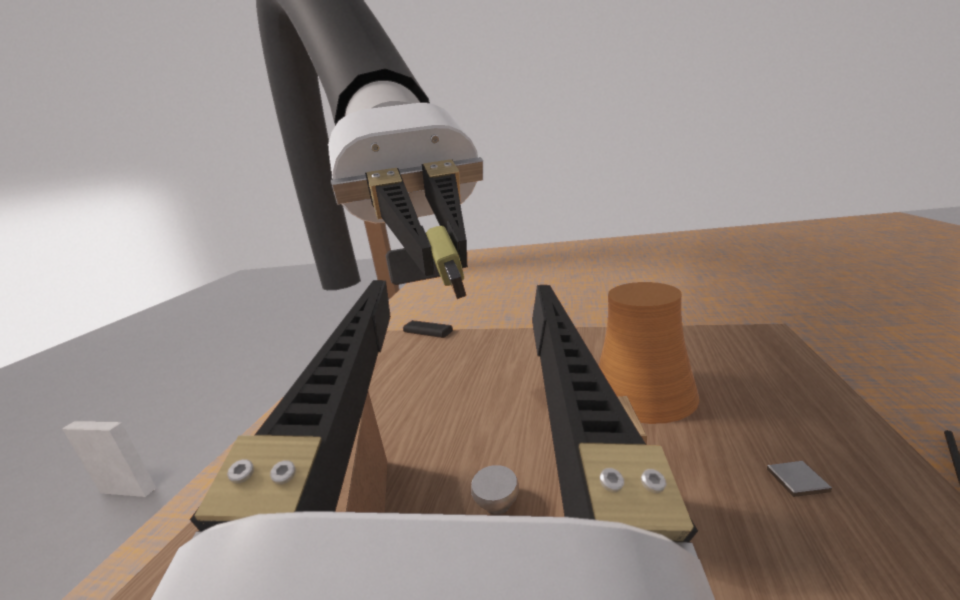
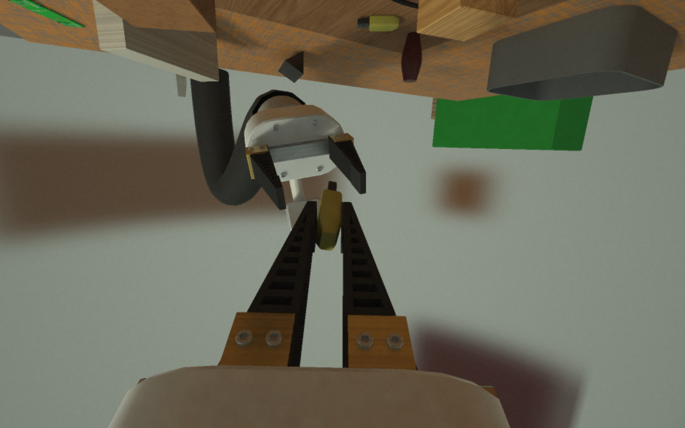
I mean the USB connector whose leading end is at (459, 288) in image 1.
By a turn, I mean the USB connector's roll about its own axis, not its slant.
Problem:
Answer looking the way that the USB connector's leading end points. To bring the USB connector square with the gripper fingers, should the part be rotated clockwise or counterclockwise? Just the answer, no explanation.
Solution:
Counterclockwise
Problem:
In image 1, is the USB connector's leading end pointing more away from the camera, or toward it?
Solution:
Toward
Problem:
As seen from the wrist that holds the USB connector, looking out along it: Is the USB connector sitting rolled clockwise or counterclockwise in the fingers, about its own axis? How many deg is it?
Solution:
Clockwise, 10°
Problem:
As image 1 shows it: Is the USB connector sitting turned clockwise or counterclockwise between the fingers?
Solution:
Counterclockwise
